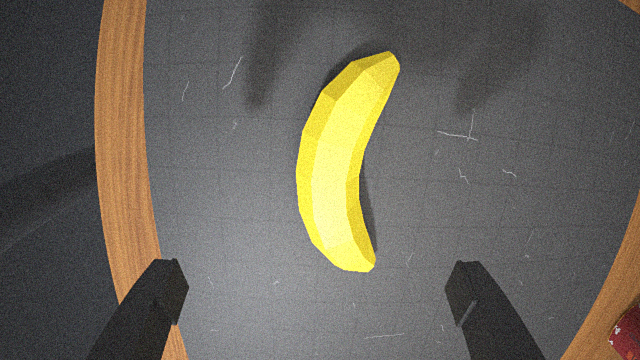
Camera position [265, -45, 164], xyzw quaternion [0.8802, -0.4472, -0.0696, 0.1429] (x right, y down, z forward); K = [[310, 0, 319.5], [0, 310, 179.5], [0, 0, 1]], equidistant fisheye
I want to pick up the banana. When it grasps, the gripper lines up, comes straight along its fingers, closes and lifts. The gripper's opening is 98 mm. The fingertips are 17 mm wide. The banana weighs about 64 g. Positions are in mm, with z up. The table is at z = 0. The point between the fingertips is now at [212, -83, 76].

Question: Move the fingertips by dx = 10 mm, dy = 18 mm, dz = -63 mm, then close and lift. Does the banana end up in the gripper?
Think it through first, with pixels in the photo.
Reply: Open fingertips: [207, 174] and [394, 176]
Their height above the table: 14 mm
Way in: clear.
The fingers overlap it by 17 mm from their tips.
Width at the pads: 31 mm
Once gripped, the pads press on it head-on.
Weight: about 64 g
Center of mass: [341, 173]
The pads can hold that.
Answer: Yes

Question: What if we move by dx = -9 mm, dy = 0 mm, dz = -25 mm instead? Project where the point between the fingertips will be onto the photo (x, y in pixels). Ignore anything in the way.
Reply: [304, 259]

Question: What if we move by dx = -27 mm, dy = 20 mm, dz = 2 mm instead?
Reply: [230, 302]
